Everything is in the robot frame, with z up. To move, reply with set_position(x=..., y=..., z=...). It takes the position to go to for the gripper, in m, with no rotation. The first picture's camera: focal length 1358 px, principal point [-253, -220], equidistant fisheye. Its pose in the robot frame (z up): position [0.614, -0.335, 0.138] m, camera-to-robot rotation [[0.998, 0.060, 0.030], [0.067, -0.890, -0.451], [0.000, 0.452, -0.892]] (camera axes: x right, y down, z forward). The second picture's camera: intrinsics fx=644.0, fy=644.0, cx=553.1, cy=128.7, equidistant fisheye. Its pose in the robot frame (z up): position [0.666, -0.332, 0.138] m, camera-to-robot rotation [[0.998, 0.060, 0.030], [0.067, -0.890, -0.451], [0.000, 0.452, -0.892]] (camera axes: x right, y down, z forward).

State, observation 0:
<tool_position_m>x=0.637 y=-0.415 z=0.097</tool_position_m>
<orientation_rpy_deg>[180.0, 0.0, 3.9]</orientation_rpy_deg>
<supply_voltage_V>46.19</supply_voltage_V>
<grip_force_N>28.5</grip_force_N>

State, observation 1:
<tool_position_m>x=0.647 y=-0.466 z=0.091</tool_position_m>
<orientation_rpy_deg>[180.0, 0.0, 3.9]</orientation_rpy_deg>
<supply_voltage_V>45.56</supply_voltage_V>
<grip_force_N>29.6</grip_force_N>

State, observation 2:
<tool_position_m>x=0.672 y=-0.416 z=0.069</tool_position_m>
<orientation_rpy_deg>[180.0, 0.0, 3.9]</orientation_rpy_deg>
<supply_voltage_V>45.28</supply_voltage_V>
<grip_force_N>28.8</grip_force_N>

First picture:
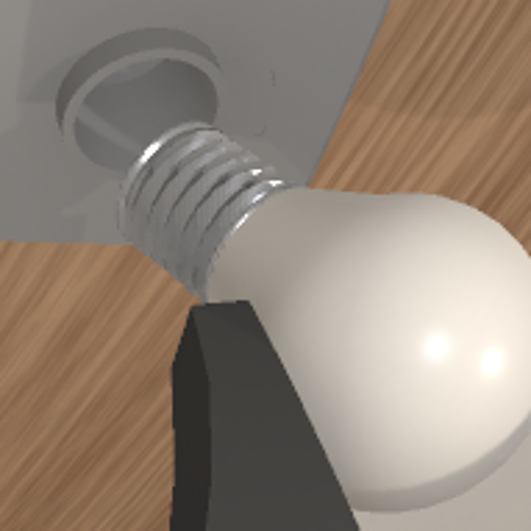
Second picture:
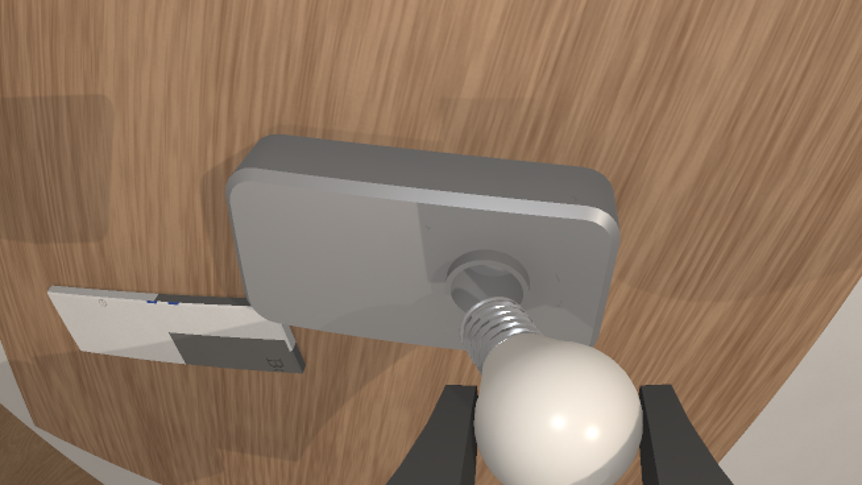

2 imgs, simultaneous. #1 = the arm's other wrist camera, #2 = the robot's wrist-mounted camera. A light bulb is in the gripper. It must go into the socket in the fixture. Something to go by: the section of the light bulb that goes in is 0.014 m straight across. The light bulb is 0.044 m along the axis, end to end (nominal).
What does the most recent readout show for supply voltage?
45.28 V
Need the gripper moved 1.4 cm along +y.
set_position(x=0.672, y=-0.402, z=0.069)
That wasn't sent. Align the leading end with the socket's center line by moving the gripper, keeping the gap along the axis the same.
set_position(x=0.671, y=-0.413, z=0.069)
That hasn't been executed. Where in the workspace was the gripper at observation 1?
x=0.647 y=-0.466 z=0.091
